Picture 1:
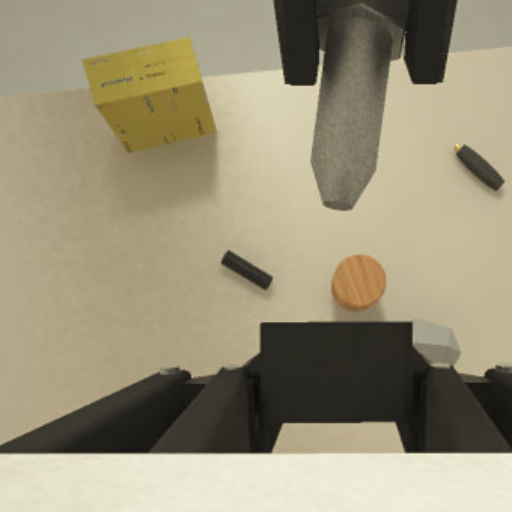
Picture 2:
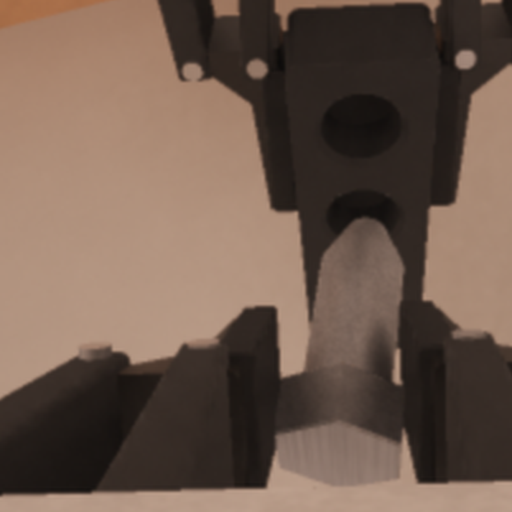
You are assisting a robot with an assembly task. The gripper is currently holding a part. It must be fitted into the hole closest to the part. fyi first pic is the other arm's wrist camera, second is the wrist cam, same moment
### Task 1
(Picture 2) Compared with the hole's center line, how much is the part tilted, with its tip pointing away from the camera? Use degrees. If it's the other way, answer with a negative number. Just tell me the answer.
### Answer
0
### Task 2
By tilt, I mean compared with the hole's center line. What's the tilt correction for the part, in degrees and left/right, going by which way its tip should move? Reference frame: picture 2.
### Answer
8° left
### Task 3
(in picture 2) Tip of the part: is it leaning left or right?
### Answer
Right.
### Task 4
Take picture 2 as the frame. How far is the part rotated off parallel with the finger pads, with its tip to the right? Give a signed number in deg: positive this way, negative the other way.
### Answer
+8
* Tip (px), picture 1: (337, 205)
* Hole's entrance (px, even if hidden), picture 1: (338, 325)
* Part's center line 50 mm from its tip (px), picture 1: (363, 8)
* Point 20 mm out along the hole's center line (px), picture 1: (338, 246)
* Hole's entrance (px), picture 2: (361, 131)
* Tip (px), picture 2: (367, 231)
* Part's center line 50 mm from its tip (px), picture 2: (339, 437)
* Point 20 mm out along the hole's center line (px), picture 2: (364, 191)
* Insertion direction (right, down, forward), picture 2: [-0.01, -0.80, 0.61]
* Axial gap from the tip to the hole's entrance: 31 mm
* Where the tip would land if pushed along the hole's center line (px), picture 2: (361, 136)
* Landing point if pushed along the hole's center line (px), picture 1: (338, 325)
